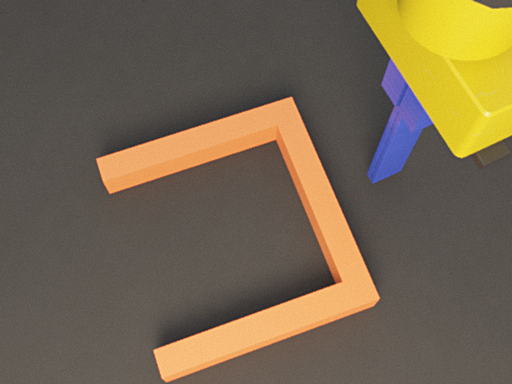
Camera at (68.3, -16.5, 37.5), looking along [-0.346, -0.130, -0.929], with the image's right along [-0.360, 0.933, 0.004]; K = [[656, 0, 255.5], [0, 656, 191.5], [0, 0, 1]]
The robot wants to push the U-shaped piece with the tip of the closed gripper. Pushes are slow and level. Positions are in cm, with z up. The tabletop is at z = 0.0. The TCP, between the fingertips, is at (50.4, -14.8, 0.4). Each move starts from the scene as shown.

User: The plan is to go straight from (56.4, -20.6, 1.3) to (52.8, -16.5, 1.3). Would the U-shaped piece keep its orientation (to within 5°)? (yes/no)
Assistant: yes

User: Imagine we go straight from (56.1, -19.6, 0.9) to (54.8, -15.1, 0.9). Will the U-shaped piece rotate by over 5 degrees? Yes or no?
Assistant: No

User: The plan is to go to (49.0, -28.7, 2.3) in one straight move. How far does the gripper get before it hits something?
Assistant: About 4.2 cm

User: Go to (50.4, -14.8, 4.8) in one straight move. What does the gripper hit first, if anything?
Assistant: Nothing

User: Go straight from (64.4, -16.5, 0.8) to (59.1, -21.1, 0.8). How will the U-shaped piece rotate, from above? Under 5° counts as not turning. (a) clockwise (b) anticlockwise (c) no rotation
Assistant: a

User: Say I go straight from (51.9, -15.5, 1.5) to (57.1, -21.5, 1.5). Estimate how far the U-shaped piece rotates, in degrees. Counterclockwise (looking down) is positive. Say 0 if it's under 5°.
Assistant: 0

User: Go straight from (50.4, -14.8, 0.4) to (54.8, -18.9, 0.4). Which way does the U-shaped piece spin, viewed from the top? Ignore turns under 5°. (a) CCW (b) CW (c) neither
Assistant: c

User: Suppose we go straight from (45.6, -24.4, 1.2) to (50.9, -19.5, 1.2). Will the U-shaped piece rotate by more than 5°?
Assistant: Yes.

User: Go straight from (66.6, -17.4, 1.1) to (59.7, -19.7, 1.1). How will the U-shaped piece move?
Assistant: It slides along with almost no turn.

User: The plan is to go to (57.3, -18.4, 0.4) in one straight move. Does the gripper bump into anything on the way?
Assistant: Yes.
